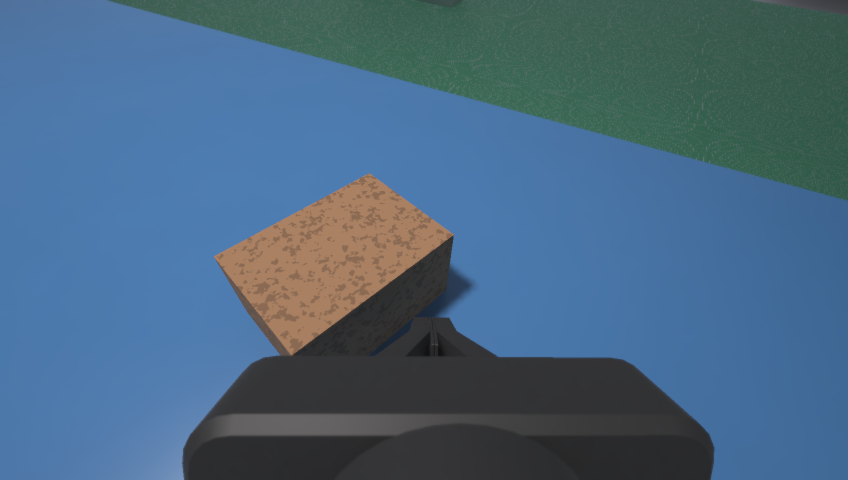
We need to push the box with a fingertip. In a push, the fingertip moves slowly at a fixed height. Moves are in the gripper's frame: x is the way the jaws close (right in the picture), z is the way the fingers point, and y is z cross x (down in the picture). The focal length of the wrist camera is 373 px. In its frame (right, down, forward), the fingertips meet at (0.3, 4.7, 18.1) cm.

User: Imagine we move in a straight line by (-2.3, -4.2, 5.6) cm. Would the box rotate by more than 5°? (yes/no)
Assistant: yes

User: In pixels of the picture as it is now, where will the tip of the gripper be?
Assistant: (390, 230)
